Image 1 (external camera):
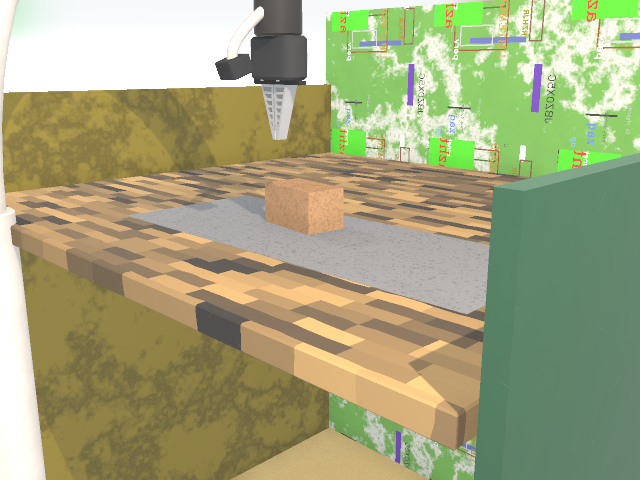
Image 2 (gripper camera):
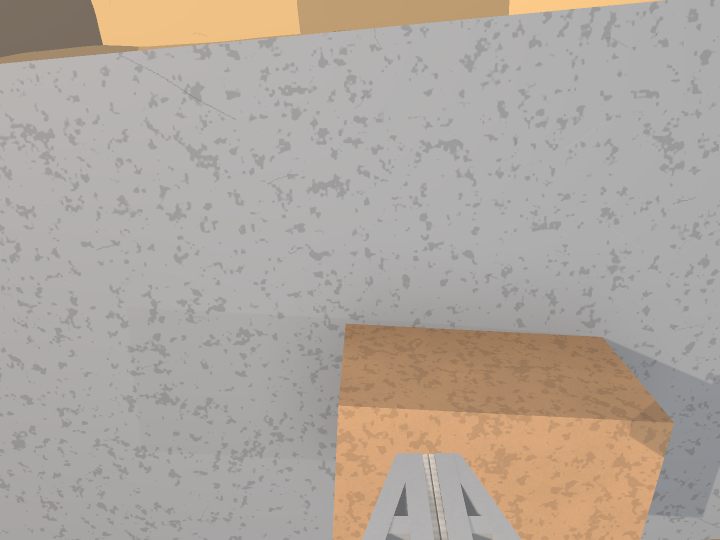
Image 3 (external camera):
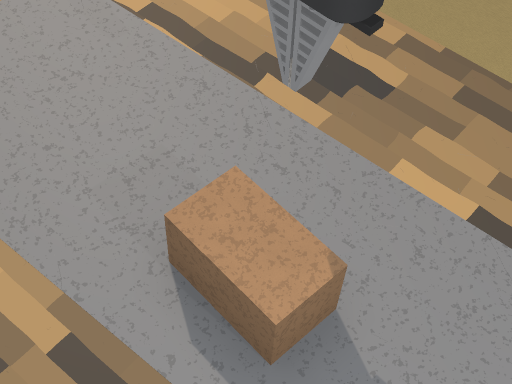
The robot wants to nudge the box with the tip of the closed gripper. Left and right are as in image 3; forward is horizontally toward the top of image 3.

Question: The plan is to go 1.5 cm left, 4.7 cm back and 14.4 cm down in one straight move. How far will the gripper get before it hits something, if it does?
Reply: About 9.4 cm
